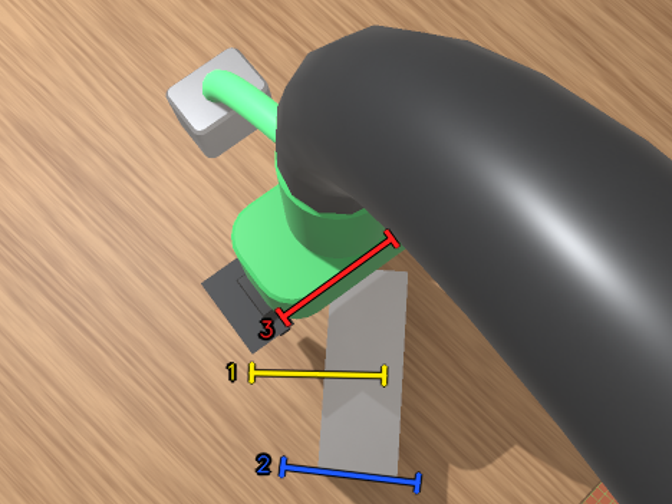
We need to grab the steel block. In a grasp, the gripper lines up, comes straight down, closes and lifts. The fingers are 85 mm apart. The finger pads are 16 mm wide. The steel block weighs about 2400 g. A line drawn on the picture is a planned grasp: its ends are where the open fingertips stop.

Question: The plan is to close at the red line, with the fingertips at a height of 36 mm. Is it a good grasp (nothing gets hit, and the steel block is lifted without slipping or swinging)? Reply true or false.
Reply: false
